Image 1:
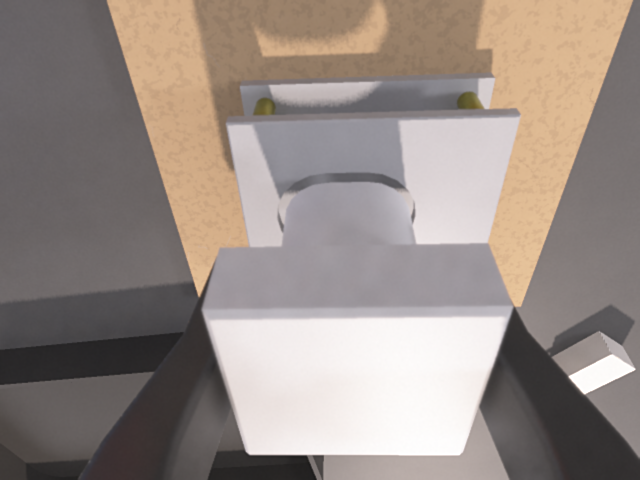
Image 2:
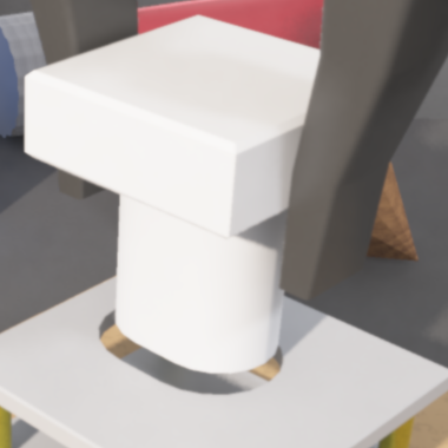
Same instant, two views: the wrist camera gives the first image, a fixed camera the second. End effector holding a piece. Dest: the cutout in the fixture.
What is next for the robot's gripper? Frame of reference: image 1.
It's lined up and straight, so push it straight in.
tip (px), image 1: [347, 219]
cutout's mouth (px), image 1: [345, 216]
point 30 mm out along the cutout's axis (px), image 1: [349, 314]
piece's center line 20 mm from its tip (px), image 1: [349, 281]
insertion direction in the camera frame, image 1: [0.02, -0.65, 0.76]
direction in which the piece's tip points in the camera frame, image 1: [0.02, -0.65, 0.76]
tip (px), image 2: [195, 329]
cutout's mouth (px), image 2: [189, 343]
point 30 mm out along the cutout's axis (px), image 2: [200, 181]
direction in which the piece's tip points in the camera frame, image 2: [0.01, 0.87, 0.49]
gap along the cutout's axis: 2 mm
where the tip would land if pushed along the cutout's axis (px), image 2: [194, 341]
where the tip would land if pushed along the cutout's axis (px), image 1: [346, 213]
